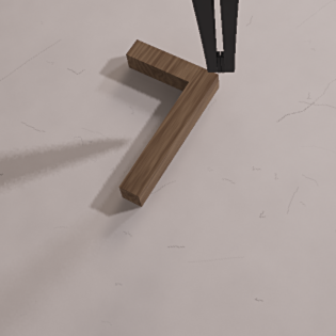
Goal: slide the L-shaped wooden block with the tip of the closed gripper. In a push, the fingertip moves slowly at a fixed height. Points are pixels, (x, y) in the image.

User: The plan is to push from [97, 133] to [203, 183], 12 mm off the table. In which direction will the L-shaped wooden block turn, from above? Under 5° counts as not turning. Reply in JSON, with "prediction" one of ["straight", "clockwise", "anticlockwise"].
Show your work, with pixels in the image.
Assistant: In the image, it goes mostly right.
The center of mass is at [169, 111].
The push's line passes below the center of mass.
Pushing right, below the center of mass, turns it counterclockwise.
Answer: {"prediction": "anticlockwise"}
